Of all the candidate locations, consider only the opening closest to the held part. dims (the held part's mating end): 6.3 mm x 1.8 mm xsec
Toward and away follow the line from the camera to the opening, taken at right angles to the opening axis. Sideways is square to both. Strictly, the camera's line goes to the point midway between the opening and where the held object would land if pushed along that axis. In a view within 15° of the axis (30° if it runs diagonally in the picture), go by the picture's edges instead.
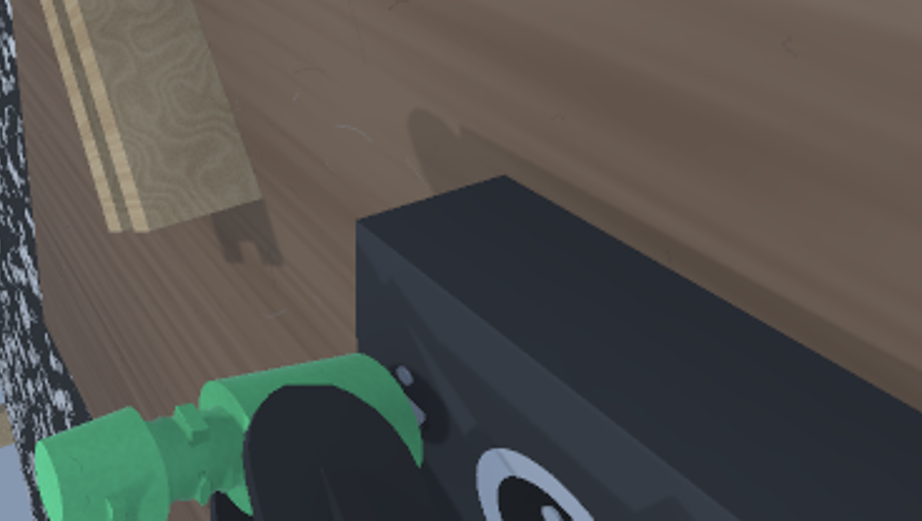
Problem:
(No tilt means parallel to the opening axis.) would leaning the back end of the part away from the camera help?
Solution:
yes

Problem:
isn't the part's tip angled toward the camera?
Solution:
no

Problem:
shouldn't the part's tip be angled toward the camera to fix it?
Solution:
yes

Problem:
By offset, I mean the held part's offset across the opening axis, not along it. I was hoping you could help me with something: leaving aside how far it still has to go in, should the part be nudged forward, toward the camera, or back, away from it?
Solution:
back

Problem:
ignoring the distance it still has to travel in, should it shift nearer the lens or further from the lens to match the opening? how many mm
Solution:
further from the lens, 2 mm

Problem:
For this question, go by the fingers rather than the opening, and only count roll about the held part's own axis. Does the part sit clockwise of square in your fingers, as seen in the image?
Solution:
No

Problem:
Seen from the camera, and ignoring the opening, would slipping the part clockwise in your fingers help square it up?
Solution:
Yes

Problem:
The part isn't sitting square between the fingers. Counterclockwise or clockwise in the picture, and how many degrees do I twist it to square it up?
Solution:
Clockwise, 26°

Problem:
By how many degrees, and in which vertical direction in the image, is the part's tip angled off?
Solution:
5° down

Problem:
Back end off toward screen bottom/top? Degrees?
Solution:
Toward screen top, 5°
